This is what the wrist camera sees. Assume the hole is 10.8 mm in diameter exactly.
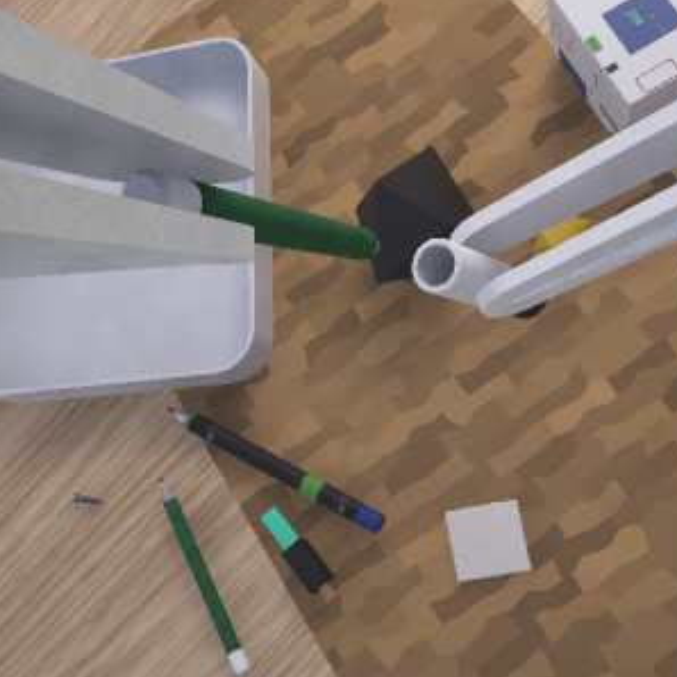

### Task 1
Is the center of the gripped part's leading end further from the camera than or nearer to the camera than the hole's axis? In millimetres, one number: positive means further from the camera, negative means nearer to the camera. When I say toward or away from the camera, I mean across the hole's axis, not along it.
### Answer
4.0
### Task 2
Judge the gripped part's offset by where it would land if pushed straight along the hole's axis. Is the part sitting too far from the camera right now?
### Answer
Yes
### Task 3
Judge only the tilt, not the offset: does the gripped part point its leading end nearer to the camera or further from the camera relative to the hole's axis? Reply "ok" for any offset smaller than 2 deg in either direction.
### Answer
further
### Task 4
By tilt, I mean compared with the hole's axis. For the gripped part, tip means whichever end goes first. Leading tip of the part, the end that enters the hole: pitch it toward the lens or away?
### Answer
Toward the lens
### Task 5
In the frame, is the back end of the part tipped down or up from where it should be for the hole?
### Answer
down
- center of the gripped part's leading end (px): (379, 248)
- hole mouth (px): (435, 265)
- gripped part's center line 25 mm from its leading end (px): (344, 240)
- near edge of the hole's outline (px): (453, 271)
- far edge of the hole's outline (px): (418, 259)
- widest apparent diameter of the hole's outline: 43 px
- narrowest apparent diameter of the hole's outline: 37 px
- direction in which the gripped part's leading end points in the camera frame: [0.33, -0.01, 0.94]
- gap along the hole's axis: 20.8 mm
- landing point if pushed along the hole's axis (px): (422, 262)
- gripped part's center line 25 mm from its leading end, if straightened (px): (318, 227)
